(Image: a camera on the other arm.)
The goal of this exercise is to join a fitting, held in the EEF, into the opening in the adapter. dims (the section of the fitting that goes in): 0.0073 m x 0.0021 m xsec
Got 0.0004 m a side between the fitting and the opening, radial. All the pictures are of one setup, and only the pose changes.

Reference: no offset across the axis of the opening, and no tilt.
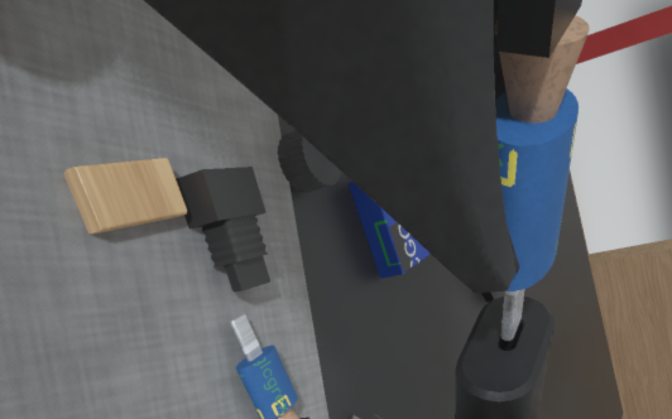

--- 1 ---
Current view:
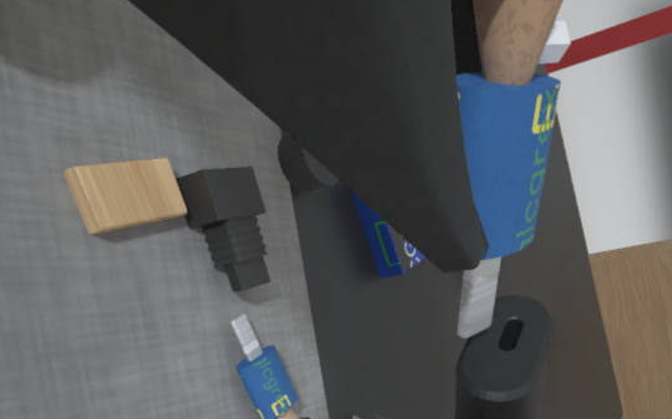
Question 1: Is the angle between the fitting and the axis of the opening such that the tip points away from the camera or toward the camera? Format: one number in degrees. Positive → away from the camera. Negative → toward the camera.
-13.2
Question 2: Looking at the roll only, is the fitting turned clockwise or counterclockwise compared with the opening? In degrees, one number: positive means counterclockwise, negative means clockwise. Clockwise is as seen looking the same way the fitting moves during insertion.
-24.6
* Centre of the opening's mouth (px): x=510, y=333
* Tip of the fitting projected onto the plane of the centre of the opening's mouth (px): x=473, y=349
